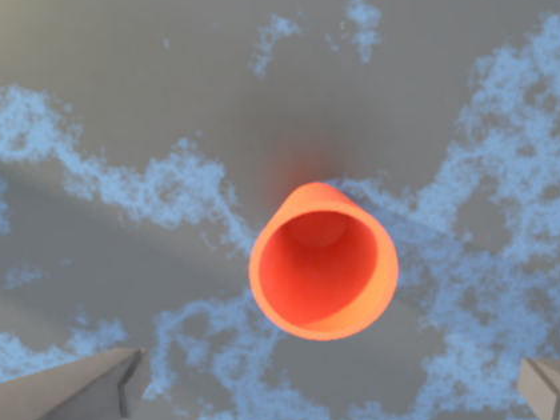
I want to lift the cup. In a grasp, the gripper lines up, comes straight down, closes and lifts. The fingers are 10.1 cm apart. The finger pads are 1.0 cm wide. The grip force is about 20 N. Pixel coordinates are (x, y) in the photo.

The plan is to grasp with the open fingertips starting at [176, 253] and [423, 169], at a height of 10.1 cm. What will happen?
The fingers miss it, and close on air.
